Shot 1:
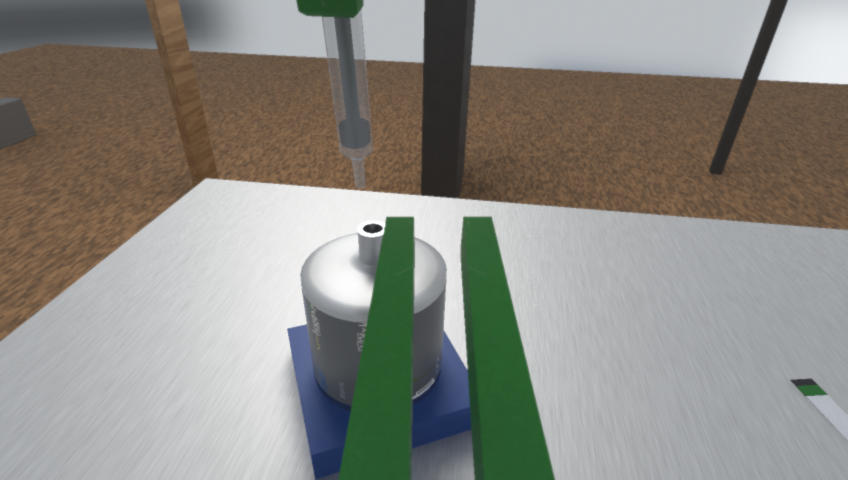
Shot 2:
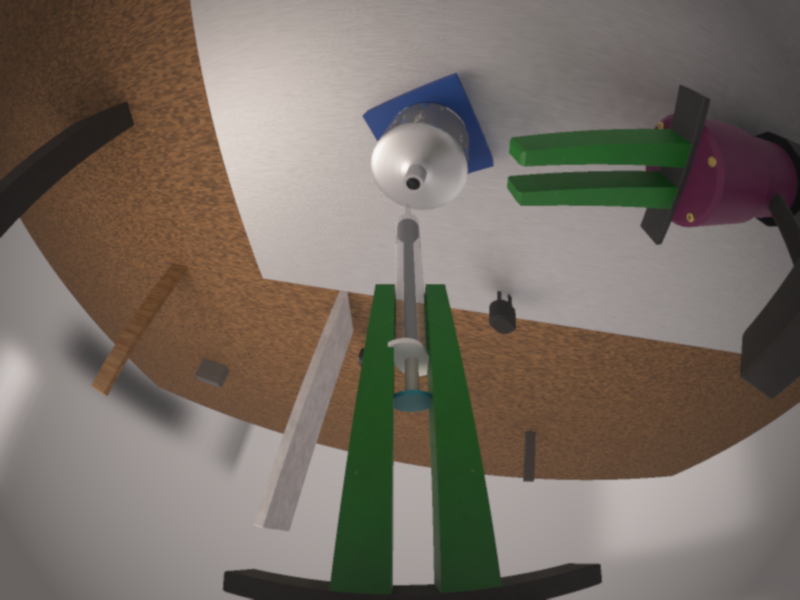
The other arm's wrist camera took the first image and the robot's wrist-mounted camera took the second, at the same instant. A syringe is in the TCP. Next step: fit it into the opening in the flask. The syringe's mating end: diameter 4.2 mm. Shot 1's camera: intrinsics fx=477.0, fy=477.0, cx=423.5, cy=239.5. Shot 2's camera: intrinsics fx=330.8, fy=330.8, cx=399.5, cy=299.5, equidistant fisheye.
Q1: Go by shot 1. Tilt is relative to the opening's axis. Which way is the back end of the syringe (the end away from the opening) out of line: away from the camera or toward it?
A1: Toward it

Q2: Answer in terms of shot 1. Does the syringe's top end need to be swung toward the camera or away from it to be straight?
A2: The top end needs to be swung away from the camera.

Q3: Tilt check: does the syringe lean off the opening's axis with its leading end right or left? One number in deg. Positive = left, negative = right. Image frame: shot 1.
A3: -2

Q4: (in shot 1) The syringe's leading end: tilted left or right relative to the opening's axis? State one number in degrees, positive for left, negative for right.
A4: -2
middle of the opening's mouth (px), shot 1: [372, 228]
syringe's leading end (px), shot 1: [360, 185]
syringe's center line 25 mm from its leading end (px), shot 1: [353, 123]
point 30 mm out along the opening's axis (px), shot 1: [369, 153]
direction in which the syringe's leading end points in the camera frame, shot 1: [0.00, 0.73, 0.68]
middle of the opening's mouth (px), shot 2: [413, 183]
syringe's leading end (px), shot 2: [407, 206]
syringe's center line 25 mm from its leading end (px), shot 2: [408, 235]
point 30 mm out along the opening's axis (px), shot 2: [402, 213]
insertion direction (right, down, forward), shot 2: [0.19, -0.74, 0.64]
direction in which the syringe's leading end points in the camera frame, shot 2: [0.00, -0.75, 0.66]
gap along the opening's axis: 17.3 mm
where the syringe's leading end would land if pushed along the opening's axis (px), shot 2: [412, 189]
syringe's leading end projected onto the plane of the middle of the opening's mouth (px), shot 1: [362, 227]
